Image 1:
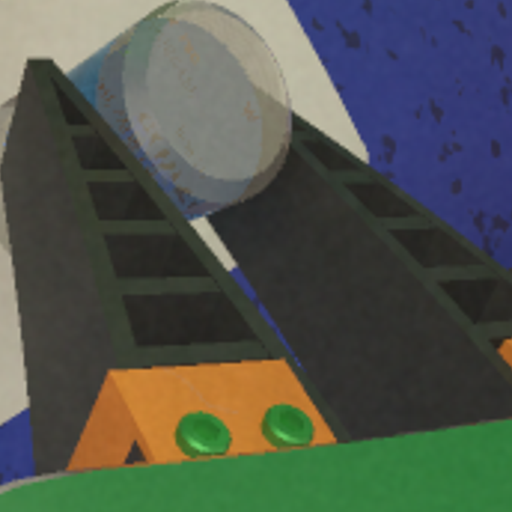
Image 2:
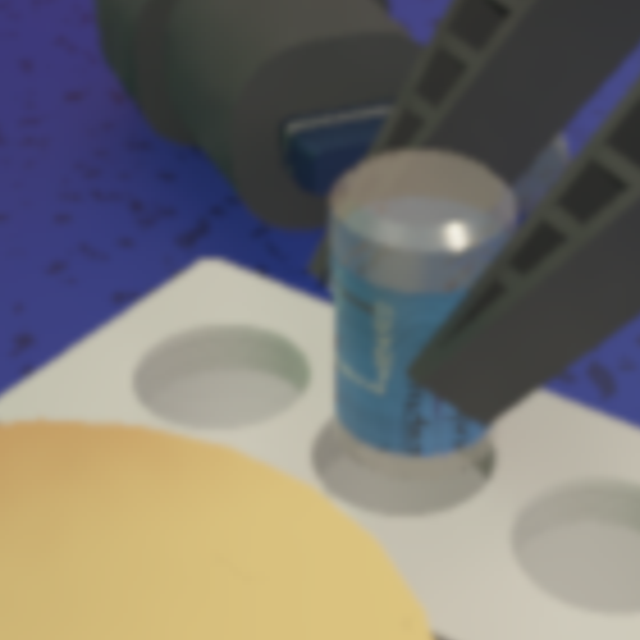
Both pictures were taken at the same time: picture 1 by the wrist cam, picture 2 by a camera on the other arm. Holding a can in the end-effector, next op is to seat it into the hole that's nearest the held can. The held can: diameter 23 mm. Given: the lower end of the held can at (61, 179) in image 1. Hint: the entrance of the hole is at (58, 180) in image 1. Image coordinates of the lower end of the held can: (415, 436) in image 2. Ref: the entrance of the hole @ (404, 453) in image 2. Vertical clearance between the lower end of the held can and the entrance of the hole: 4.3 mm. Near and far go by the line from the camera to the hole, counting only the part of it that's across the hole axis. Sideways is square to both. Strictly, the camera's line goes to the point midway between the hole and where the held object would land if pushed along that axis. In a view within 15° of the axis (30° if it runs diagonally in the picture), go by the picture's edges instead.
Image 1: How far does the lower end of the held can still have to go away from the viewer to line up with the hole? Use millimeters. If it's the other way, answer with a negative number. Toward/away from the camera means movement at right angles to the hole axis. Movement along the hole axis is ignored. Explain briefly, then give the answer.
Image 1: leading end at (61, 179), hole at (58, 180)
Image 2: leading end at (415, 436), hole at (404, 453)
Let g be the gap along the axis, d the offset away from image 1's camera, and s the offset downward in image 1
s ≈ 0.0 mm
In image 1 it looks 0.4 mm out along the axis: 0.5 g + 0.87 d = 0.4
In image 2 it looks 2.5 mm out along the axis: 0.76 g + 0.37 d + 0.54 s = 2.5
Solving: g = 4.3 mm, d = -2.0 mm
Answer: 2.0
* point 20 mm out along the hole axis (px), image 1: (126, 144)
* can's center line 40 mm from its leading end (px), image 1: (218, 94)
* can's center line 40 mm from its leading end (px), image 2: (424, 190)
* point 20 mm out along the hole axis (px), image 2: (407, 342)
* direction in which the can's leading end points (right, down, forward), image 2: [-0.07, 0.78, 0.62]
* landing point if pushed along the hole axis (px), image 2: (415, 458)
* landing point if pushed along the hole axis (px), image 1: (48, 185)
